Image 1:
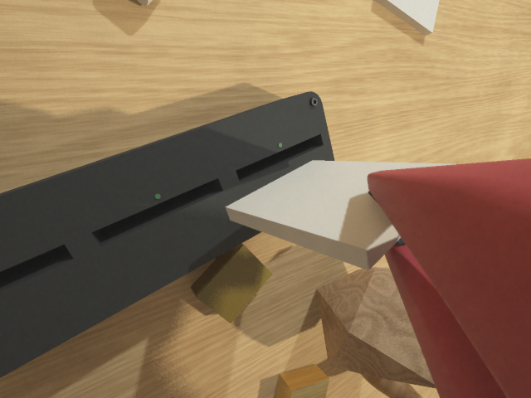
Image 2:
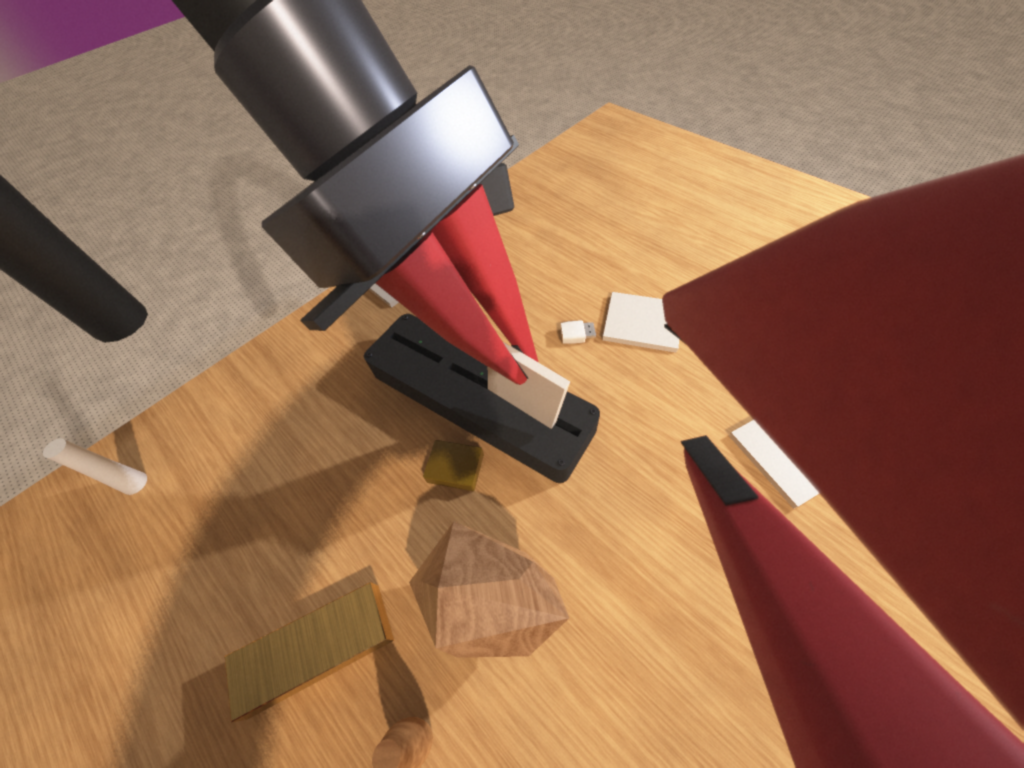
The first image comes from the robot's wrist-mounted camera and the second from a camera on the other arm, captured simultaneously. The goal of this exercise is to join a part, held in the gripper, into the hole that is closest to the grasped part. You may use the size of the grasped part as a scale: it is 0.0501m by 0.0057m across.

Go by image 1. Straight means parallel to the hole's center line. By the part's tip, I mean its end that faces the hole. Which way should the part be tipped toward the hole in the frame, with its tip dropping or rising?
rising
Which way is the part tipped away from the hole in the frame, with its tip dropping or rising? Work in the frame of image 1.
dropping
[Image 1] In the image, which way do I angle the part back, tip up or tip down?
Tip up
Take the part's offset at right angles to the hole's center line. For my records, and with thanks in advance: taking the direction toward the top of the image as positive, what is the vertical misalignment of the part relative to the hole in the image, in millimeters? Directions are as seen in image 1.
-14.1 mm
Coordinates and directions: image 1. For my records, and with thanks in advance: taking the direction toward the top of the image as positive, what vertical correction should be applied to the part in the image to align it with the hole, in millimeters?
+14.1 mm
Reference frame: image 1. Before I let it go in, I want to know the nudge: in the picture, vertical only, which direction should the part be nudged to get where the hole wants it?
Up
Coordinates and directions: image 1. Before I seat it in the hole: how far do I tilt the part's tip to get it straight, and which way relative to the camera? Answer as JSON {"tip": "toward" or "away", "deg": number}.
{"tip": "away", "deg": 8}
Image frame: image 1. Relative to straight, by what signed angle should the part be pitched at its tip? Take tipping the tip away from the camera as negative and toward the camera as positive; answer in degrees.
-8°
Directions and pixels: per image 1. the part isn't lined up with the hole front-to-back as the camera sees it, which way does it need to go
back, away from the camera
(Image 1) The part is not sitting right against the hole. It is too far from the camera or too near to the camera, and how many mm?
Too near to the camera, by 9.9 mm.
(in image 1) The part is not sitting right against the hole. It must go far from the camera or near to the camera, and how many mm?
Far from the camera, by 9.9 mm.
